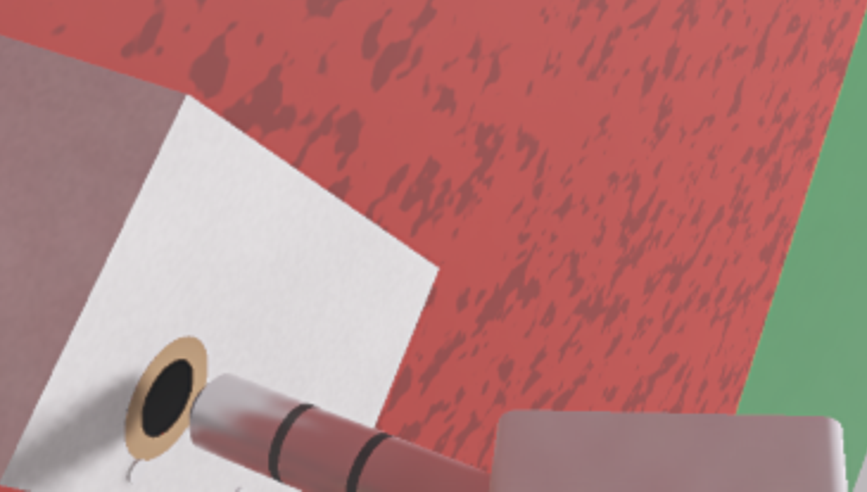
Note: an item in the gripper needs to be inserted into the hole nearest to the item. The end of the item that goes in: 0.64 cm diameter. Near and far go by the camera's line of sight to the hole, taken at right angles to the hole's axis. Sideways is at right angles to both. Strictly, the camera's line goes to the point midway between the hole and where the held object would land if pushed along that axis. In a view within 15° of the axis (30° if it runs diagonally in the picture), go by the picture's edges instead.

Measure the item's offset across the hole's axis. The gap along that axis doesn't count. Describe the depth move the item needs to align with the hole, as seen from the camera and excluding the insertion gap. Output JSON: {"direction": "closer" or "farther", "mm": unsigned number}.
{"direction": "farther", "mm": 2.2}
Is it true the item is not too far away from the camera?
Yes
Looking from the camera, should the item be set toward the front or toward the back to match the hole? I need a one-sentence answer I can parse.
It should be set toward the back.
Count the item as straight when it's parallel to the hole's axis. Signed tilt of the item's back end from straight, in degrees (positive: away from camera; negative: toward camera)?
-5°
